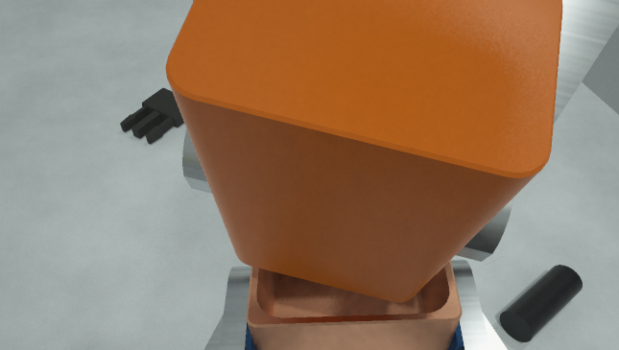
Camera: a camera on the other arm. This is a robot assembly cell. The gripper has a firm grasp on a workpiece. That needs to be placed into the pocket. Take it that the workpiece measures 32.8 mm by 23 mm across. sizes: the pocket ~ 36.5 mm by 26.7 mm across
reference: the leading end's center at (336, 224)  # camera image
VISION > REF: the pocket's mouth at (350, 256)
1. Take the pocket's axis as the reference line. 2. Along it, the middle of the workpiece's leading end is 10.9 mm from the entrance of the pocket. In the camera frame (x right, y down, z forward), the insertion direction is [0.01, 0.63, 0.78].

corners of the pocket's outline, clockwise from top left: (263, 209), (431, 204), (454, 312), (254, 318)
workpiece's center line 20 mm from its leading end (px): (347, 173)
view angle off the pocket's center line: 36°
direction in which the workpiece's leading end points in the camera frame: [-0.07, 0.35, 0.93]
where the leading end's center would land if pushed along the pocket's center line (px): (337, 259)
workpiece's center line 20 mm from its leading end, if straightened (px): (335, 138)
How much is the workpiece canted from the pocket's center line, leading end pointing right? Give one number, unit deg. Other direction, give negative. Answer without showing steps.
-5
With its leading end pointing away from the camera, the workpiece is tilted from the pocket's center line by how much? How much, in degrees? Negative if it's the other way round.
18
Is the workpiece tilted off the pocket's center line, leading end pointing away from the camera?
yes
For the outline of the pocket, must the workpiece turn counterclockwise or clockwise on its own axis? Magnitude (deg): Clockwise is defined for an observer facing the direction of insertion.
15° counterclockwise
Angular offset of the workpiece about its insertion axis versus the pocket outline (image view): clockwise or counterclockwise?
clockwise
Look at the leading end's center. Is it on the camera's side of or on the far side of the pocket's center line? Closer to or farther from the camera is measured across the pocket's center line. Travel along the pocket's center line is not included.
camera's side
